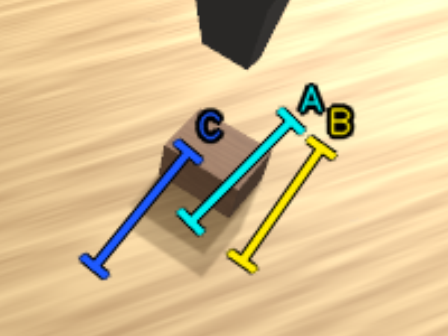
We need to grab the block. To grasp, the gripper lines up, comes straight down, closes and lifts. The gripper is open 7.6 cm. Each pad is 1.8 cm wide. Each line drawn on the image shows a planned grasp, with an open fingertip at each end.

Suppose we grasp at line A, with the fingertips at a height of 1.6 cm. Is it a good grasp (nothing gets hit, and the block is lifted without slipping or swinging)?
Yes.
